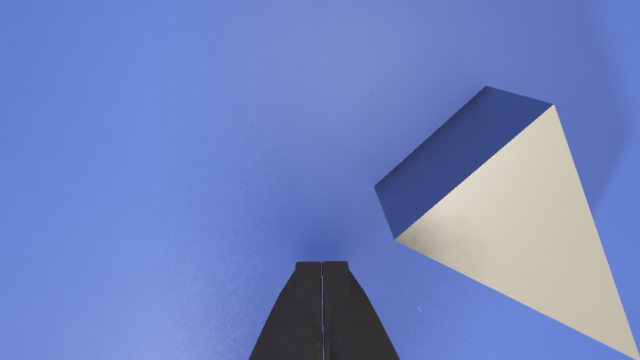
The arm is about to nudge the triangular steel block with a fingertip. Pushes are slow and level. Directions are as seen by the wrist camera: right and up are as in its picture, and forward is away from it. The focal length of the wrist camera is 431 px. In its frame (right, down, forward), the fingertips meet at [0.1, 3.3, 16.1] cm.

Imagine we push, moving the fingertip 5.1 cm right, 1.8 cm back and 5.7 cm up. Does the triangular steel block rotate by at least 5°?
Yes

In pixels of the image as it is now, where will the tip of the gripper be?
[476, 107]
